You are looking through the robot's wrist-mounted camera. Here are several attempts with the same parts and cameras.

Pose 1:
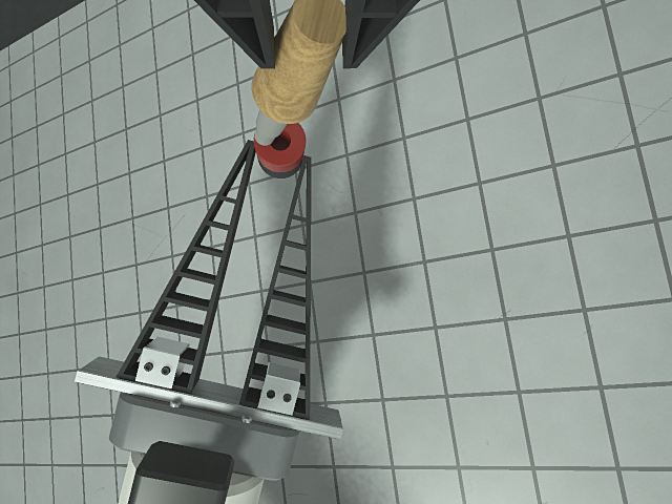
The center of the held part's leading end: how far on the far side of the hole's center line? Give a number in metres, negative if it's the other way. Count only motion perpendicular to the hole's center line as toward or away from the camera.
-0.0005
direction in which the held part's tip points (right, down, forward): [-0.30, 0.09, 0.95]

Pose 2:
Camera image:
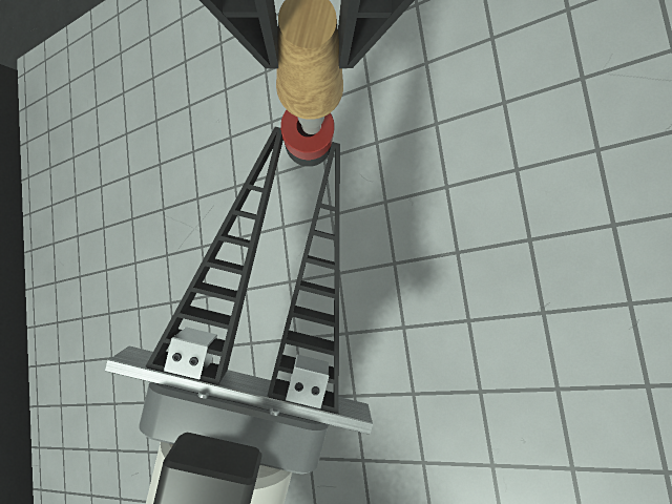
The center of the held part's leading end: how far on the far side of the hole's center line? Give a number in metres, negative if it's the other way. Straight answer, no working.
0.0004
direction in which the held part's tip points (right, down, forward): [-0.04, 0.01, 1.00]

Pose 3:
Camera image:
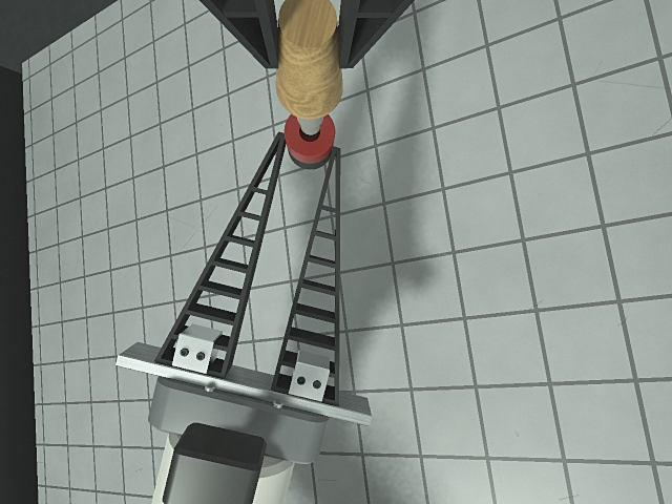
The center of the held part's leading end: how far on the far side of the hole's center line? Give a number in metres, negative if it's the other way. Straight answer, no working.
-0.0002
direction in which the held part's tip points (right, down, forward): [-0.05, 0.01, 1.00]

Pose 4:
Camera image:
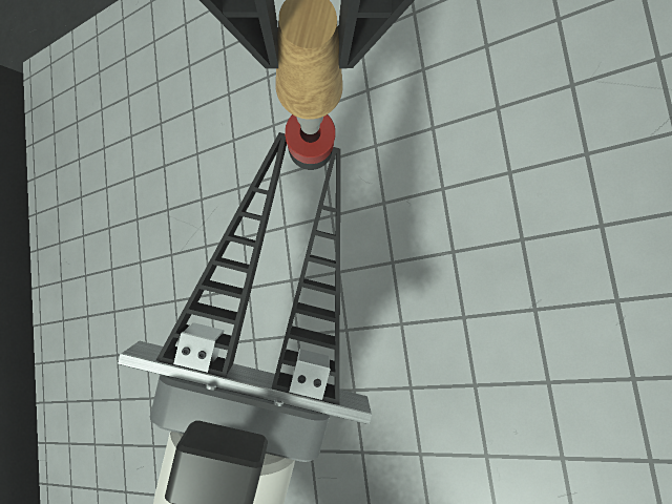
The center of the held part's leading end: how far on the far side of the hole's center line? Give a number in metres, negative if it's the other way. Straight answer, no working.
0.0000
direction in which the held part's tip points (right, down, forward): [-0.05, 0.01, 1.00]

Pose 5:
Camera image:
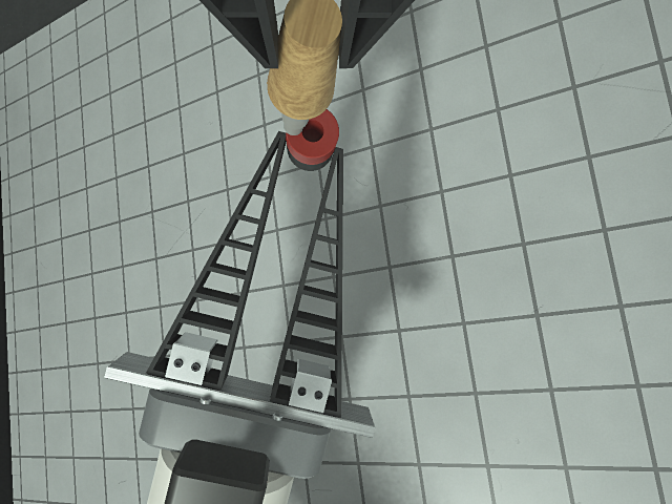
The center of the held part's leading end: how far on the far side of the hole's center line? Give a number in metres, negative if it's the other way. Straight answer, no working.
0.0011
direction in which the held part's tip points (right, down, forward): [-0.14, 0.02, 0.99]

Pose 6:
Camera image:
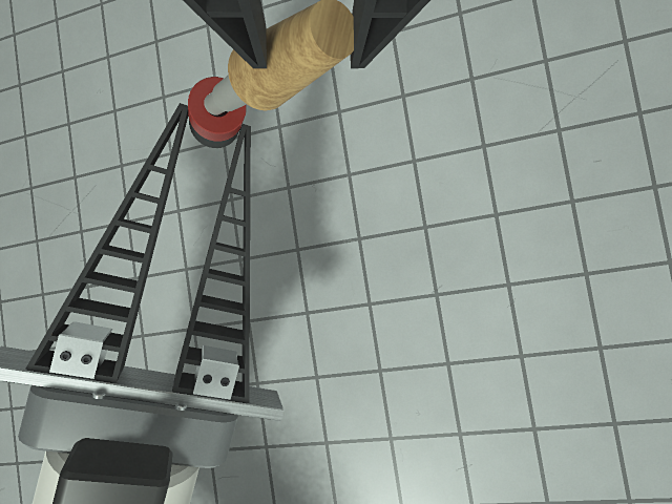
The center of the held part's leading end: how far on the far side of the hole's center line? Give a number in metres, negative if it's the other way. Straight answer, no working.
-0.0004
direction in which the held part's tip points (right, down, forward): [-0.55, -0.06, 0.83]

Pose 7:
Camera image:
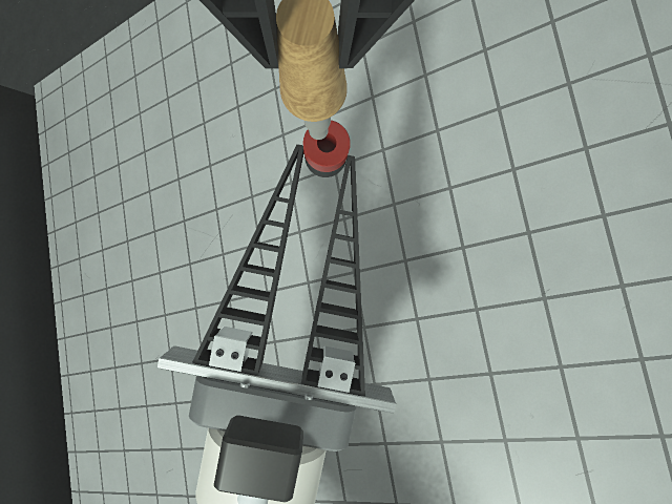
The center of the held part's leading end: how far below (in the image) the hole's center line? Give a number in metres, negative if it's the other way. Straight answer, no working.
0.0014
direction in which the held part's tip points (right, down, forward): [0.00, 0.04, 1.00]

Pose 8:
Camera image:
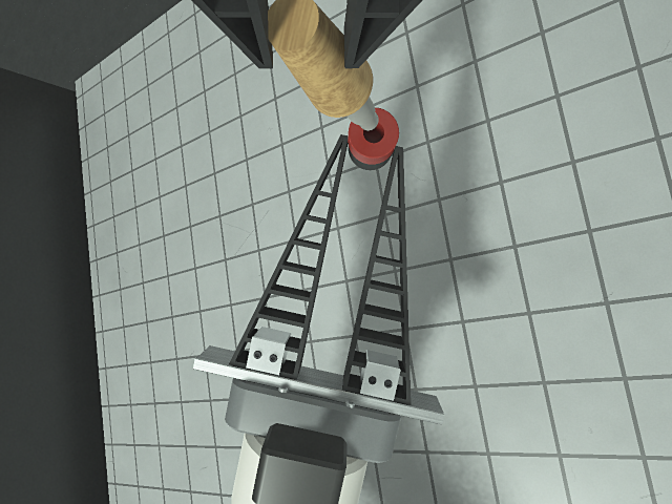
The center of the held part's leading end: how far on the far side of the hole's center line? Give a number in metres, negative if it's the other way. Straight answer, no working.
0.0008
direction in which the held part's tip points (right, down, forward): [0.28, 0.00, 0.96]
